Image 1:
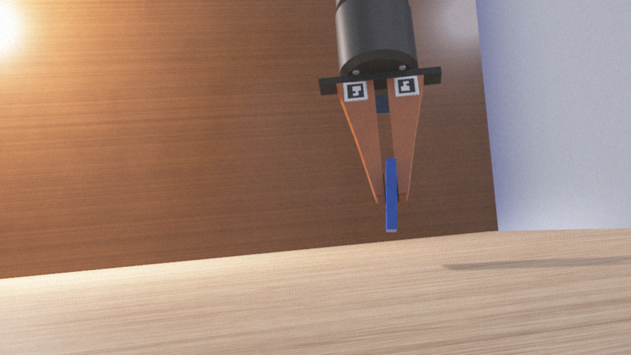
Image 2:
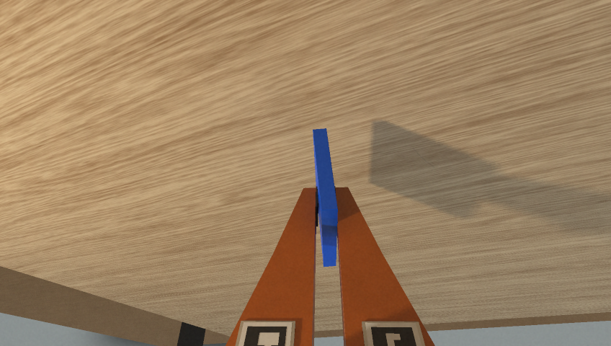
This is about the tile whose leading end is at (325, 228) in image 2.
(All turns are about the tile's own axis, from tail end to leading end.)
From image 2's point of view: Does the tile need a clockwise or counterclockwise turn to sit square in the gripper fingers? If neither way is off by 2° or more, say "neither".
clockwise
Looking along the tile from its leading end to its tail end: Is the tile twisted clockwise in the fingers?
yes
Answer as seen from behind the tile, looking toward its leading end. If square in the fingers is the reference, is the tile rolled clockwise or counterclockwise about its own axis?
counterclockwise
